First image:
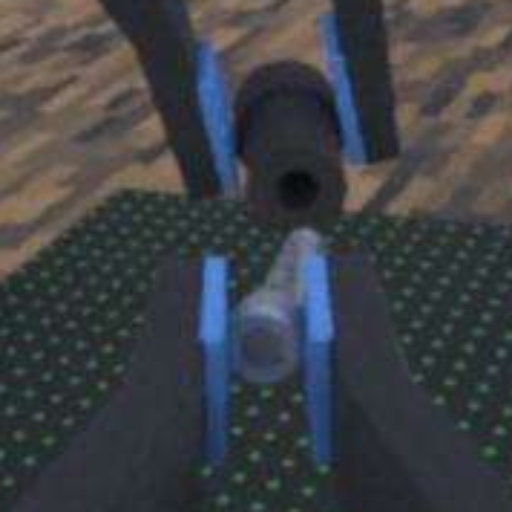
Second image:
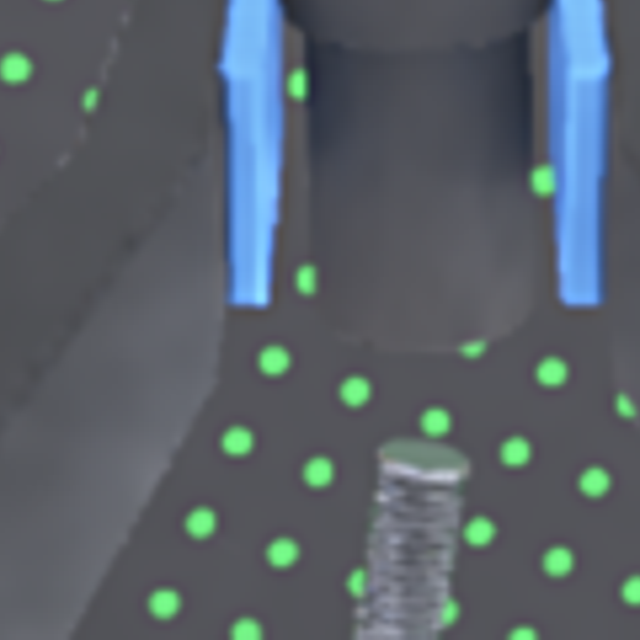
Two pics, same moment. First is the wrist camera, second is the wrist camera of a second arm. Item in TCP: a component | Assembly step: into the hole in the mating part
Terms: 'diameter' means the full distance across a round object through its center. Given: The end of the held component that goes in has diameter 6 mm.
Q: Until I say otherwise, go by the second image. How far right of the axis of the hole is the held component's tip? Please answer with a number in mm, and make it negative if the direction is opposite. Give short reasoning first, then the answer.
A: Tip at (425,455), hole at (424,300)
Gap along the axis ≈ 12.2 mm
Pushed straight in, it lands at (420,278)
Its miss has a component of 4.0 px left
Scale that way ≈ 15.39 px/mm
Offset = 4.0 / 15.39 = 0.3 mm
Answer: -0.3
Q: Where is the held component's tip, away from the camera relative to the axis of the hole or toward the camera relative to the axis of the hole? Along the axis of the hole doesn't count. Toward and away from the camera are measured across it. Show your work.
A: The second image: tip at (425,455), hole at (424,300)
The first image: tip at (305,249), hole at (297,190)
Let g be the gap along the axis, d the offset away from the second image's camera, and s the offset to the right in the second image
s ≈ -0.3 mm
In the second image it looks 9.6 mm out along the axis: 0.9 g - 0.44 d = 9.6
In the first image it looks 7.8 mm out along the axis: 0.41 g + 0.91 d - 0.06 s = 7.8
Solving: g = 12.2 mm, d = 3.1 mm
Answer: away
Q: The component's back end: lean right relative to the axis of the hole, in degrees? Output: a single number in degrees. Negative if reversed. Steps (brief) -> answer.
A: Tip at (425,455)
10 mm back along its center line: (401,608)
If it were straight, that would be at (429,598)
The difference has a component of 28.3 px left
At about 15.13 px/mm, that's 28.3 / 15.13 = 1.9 mm
Its back end leans asin(1.9 / 10) = 11° that way, so its tip points right
Answer: -11
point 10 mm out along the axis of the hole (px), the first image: (301,221)
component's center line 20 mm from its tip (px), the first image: (280,306)
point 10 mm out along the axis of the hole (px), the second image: (429,448)
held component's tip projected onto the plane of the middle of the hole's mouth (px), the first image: (300,210)
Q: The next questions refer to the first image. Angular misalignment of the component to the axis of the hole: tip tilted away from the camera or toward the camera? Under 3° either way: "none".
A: away
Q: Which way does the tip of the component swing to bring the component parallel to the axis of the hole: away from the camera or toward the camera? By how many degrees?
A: 8° toward
